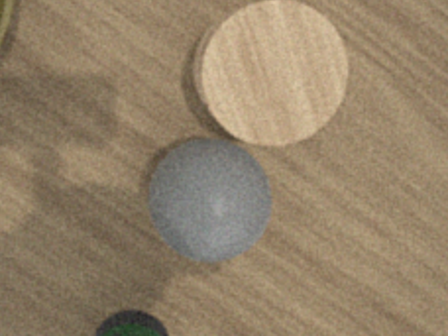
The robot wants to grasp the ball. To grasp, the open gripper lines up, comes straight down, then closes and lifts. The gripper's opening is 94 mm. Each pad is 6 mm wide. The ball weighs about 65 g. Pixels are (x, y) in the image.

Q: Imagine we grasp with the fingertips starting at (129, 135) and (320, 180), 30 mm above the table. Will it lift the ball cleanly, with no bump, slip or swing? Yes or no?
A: No
